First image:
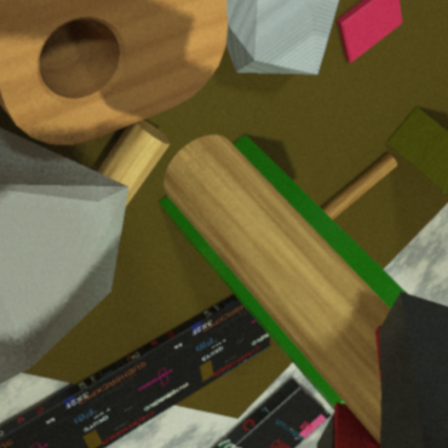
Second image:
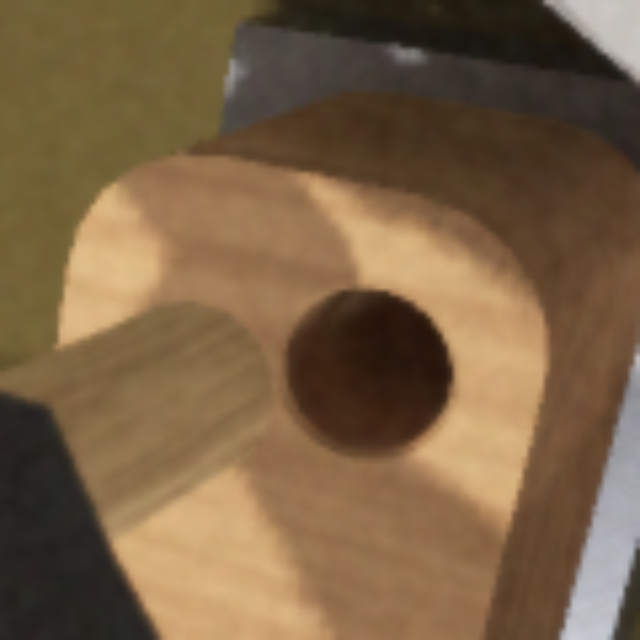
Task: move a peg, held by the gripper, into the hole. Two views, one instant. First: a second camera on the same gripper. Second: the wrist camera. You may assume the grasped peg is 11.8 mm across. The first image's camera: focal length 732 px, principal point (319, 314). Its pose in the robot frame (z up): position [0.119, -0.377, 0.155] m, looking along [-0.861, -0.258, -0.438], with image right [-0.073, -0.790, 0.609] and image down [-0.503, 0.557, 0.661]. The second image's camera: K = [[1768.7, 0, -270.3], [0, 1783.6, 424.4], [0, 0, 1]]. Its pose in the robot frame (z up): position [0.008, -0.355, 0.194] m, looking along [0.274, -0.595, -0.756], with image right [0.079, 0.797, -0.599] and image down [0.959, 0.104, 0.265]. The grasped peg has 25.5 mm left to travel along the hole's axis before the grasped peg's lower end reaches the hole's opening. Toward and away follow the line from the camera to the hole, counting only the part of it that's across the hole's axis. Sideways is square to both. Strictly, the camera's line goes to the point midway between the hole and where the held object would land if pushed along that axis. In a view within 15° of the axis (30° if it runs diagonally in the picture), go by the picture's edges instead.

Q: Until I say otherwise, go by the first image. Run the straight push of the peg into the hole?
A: No. Swing the peg's rear end 2 degrees nearer to the camera, pivoting on its tip. Move the peg 1.9 mm to the left and 5.8 mm nearer to the camera. Then push it straight in.
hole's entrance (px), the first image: (82, 62)
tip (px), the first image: (199, 169)
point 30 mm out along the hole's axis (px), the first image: (188, 177)
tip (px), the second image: (188, 388)
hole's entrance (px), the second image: (363, 372)
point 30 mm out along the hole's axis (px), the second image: (213, 484)
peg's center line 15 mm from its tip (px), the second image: (90, 440)
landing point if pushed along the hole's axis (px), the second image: (319, 306)
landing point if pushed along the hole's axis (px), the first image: (113, 77)
